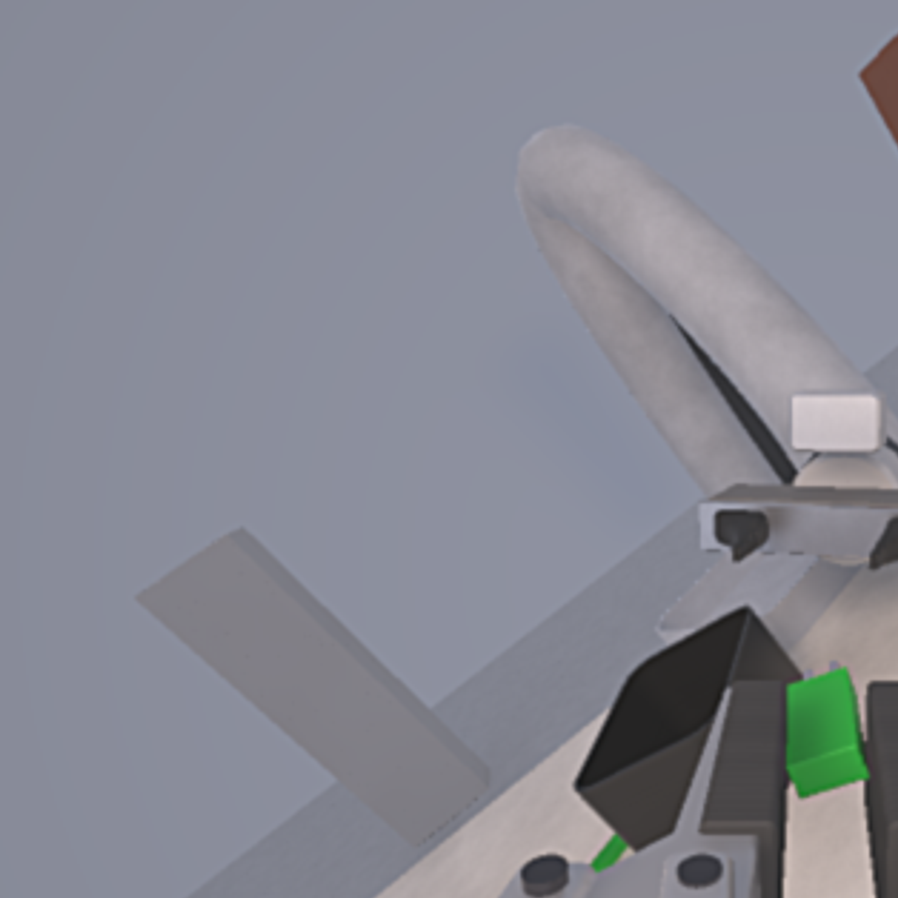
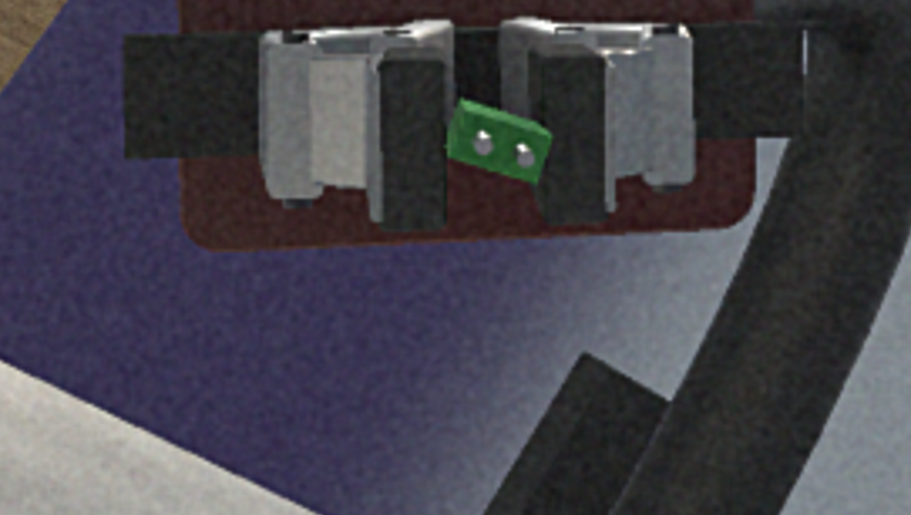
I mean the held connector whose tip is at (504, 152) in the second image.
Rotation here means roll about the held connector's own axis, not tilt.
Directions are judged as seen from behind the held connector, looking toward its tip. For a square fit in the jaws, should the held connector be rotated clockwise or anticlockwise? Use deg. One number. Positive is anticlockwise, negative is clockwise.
-19
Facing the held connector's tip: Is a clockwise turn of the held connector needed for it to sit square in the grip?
no
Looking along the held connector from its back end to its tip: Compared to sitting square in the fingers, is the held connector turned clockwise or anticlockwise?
anticlockwise
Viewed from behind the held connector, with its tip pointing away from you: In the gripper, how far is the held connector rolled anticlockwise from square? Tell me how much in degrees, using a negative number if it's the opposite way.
+19
